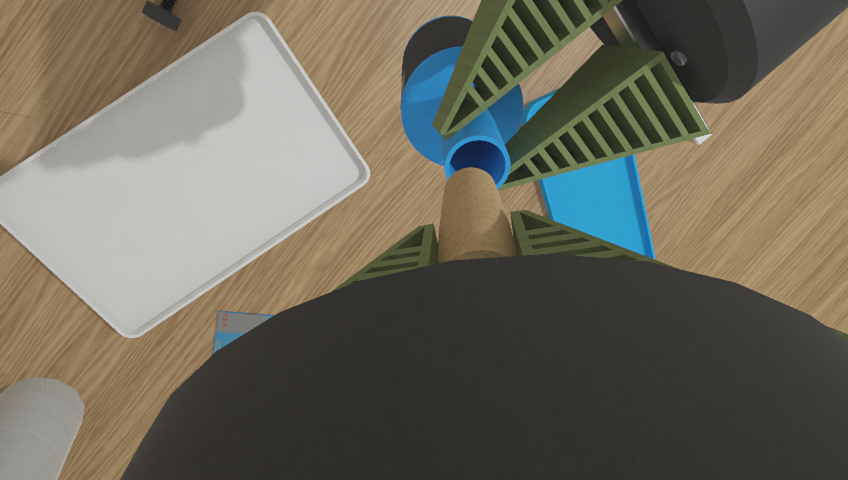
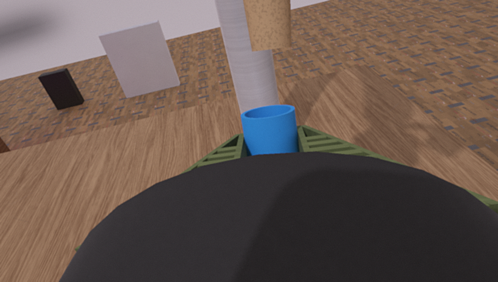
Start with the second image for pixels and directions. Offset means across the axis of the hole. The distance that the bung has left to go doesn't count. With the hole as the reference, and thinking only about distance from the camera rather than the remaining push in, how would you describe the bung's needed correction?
Closer to the camera
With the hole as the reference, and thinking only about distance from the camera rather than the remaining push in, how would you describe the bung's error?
Further from the camera than the target
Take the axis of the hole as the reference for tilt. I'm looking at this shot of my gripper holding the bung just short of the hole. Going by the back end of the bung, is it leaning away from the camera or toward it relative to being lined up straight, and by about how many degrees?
Away from the camera, 2°
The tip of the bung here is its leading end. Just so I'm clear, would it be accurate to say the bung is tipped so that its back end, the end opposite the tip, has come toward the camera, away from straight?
No
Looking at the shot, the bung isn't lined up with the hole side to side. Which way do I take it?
Left
